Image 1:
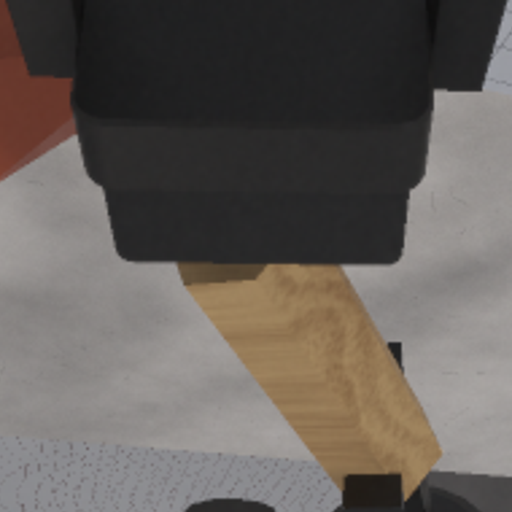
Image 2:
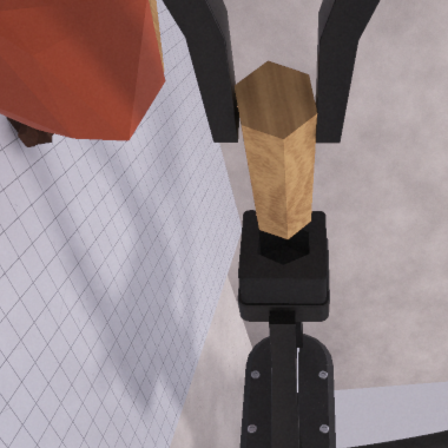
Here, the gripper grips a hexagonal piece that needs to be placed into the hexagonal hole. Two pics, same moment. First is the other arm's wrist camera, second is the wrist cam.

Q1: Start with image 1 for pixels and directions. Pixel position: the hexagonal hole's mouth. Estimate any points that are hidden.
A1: (262, 164)
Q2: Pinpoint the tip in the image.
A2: (234, 225)
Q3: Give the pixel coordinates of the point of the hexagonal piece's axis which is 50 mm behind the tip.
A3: (361, 417)
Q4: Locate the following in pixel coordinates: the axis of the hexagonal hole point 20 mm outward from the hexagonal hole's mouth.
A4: (266, 267)
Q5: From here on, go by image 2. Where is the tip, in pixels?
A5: (282, 211)
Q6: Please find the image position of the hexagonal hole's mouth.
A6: (283, 242)
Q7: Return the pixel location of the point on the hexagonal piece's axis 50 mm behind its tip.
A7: (277, 129)
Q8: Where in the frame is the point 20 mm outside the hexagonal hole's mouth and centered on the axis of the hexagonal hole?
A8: (282, 201)
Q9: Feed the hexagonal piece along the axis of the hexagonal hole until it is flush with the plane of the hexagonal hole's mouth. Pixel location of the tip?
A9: (283, 234)
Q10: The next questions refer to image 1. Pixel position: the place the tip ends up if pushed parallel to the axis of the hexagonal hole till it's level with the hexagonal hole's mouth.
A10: (229, 162)
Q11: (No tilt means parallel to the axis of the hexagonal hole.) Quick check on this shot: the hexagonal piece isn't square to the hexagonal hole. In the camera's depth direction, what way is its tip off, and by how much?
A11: Away from the camera, 2.4°
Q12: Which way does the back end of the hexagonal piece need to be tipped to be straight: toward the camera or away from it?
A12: The back end needs to be tipped away from the camera.
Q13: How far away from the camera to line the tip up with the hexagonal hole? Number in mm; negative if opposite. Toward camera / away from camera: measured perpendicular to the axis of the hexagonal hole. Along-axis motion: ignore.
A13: -0.5
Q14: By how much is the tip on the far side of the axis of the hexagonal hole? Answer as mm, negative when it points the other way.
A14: 0.5
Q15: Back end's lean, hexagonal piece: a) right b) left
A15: a
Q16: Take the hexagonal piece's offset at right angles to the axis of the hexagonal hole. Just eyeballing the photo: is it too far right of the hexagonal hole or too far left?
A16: It's too far left.
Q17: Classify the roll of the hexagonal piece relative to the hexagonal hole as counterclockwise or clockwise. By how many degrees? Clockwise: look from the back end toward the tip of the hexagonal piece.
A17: Counterclockwise, 11.1°
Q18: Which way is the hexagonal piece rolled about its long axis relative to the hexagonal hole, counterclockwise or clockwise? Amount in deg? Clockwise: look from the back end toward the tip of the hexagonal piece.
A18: Counterclockwise, 11.1°
